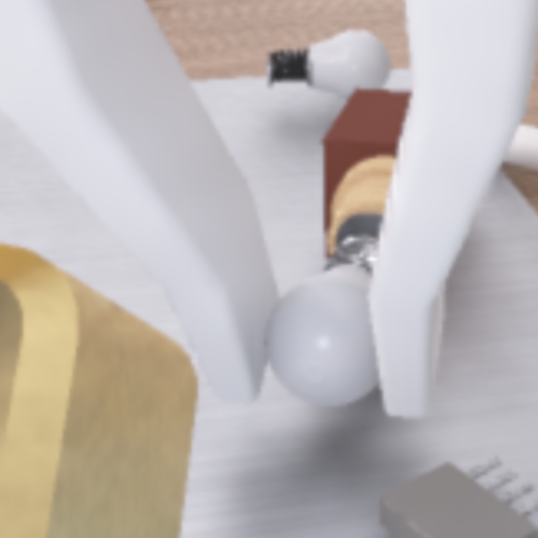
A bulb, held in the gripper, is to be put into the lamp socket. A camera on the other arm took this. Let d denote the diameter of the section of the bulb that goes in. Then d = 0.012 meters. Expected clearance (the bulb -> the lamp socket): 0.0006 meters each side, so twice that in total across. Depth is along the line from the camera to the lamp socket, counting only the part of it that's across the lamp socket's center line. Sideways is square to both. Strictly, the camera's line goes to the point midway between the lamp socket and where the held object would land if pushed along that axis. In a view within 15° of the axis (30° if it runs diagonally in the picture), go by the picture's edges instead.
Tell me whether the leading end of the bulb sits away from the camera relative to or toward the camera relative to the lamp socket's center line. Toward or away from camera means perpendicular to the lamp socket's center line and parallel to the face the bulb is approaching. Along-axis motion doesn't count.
Toward

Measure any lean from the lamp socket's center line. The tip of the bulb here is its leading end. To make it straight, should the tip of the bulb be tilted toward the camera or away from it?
The tip should be tilted 2° away from the camera.

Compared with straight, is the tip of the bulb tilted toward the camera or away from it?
The tip is tilted 2° toward the camera.
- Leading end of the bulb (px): (364, 265)
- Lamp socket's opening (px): (370, 245)
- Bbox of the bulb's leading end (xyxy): [332, 235, 396, 294]
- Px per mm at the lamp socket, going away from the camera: 4.9
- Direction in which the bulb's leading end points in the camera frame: [0.15, -0.35, 0.92]
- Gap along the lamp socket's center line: 10 mm
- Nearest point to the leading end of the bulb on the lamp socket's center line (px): (359, 270)
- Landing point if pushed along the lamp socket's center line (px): (375, 239)
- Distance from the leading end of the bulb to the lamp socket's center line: 1 mm
